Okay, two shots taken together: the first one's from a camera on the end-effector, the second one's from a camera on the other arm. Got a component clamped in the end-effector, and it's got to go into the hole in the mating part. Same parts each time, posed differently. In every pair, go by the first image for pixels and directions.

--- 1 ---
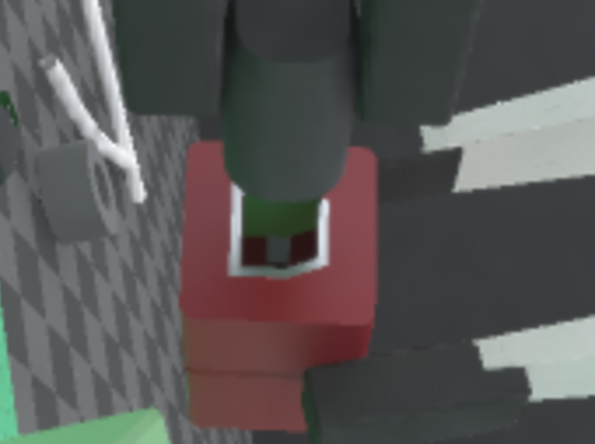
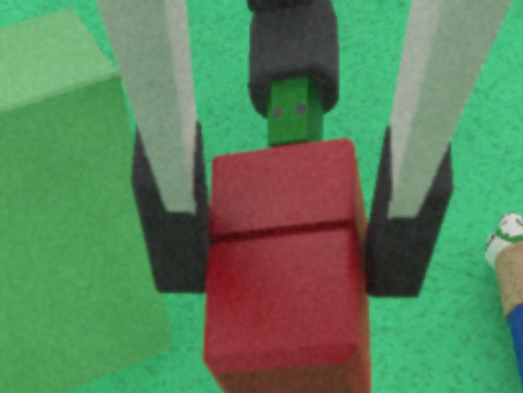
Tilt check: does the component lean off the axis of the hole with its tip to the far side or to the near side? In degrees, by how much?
0.0°
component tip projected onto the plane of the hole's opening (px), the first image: (279, 230)
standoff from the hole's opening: 6.0 mm

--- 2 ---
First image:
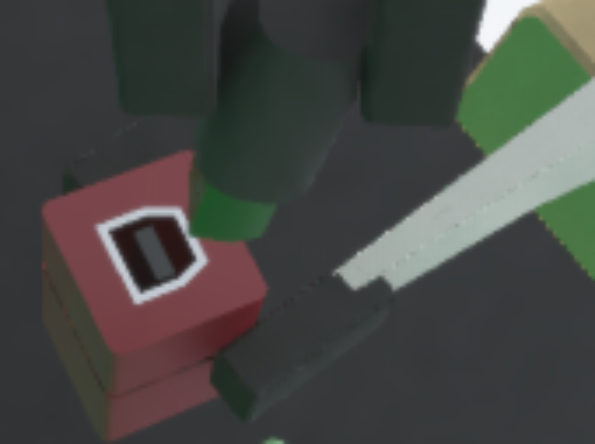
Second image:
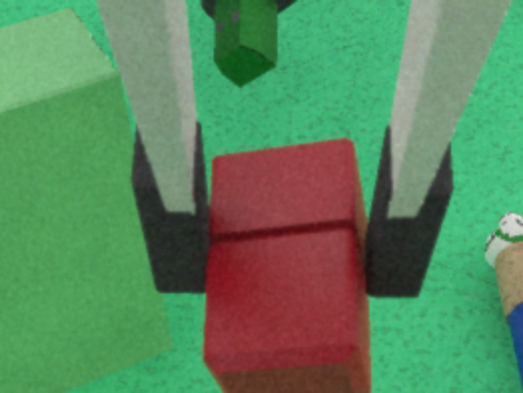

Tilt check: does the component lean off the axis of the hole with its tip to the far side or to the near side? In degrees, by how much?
near side, 5.0°
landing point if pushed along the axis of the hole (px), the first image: (199, 303)
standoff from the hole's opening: 23.7 mm

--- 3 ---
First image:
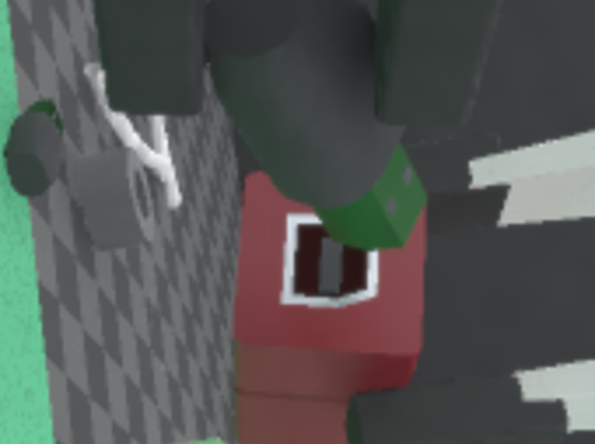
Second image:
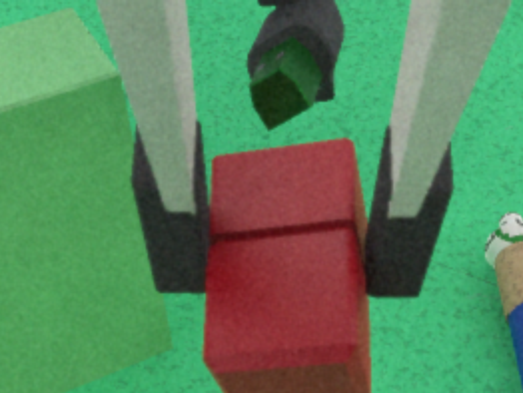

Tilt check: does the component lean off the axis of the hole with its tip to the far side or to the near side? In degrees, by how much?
near side, 2.4°
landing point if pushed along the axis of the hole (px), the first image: (371, 279)
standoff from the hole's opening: 13.7 mm

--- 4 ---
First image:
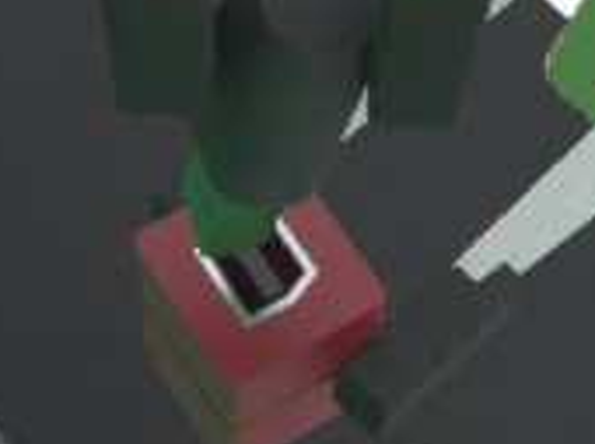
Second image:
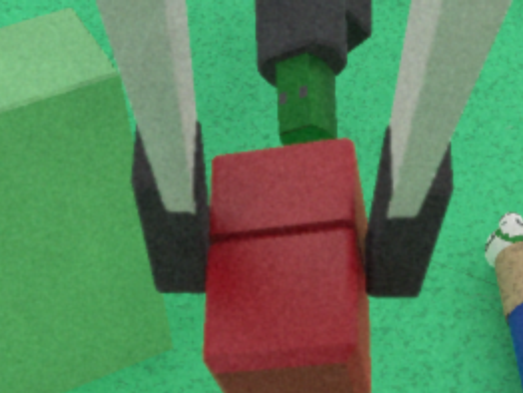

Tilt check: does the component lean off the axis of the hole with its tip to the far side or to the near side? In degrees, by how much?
near side, 7.9°
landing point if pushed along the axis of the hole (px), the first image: (225, 274)
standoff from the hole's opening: 12.4 mm
